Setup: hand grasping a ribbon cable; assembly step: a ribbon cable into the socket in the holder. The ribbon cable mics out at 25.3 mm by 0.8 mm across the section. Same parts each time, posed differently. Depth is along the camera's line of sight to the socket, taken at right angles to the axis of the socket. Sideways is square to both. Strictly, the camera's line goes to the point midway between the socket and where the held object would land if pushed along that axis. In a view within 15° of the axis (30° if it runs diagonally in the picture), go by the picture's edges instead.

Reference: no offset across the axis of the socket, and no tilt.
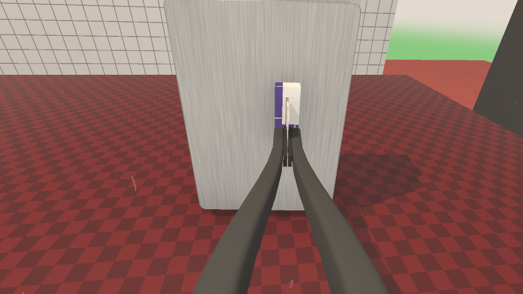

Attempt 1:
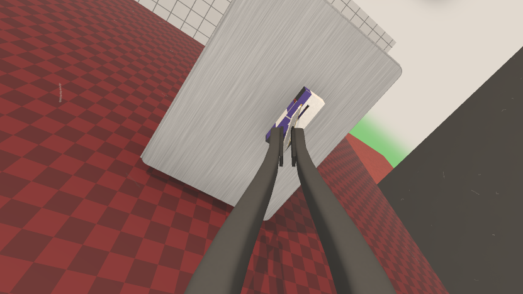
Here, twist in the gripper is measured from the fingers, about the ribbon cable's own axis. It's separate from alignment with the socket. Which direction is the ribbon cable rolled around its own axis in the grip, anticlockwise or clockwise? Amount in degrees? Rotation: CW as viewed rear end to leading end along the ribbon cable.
16° clockwise
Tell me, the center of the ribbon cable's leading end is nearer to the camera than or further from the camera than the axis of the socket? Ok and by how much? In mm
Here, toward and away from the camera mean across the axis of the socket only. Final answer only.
0 mm

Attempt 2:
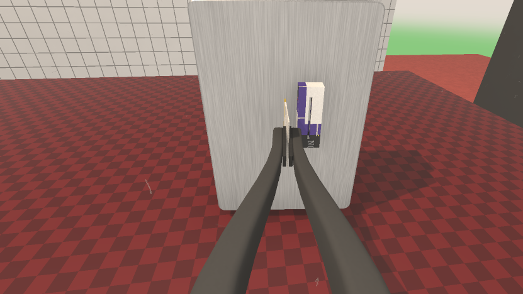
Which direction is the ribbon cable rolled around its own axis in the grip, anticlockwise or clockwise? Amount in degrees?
0°
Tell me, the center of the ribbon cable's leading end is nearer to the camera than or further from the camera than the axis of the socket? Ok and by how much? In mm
2 mm nearer

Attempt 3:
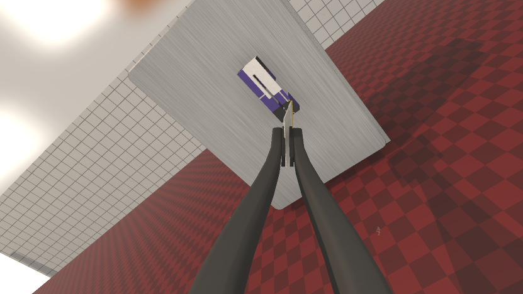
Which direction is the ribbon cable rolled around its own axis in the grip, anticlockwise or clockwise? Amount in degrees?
4° anticlockwise
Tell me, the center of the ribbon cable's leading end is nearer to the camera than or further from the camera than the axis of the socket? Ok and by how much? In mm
13 mm further

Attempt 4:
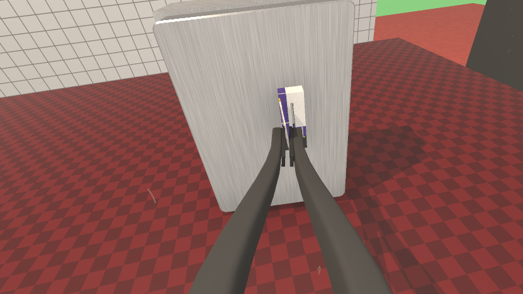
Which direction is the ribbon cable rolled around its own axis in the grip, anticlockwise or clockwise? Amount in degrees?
11° anticlockwise
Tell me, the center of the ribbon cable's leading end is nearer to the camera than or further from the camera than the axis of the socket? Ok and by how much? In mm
5 mm nearer

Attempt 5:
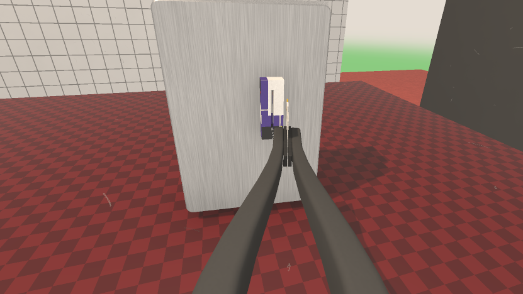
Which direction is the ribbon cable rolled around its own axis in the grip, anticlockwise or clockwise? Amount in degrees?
0°
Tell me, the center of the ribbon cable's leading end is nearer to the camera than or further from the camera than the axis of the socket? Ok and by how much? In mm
2 mm further

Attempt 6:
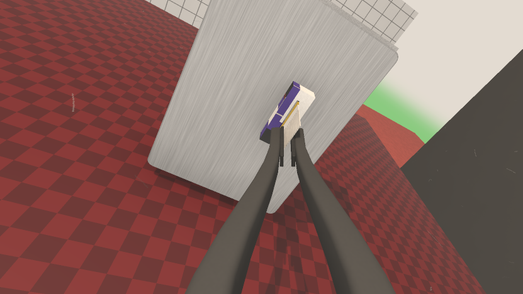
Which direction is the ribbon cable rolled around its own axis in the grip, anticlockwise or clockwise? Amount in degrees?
29° clockwise
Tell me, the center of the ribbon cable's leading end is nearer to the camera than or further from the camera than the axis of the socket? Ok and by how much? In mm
0 mm

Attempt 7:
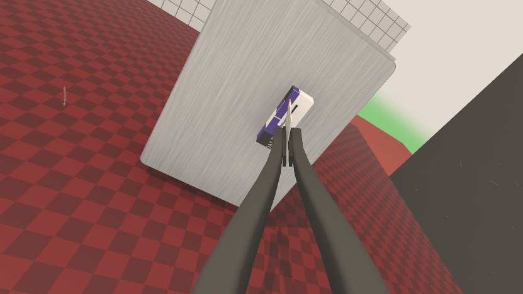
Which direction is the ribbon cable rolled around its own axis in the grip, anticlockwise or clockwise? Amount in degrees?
7° clockwise
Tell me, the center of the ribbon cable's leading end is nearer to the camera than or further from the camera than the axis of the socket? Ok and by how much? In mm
2 mm nearer
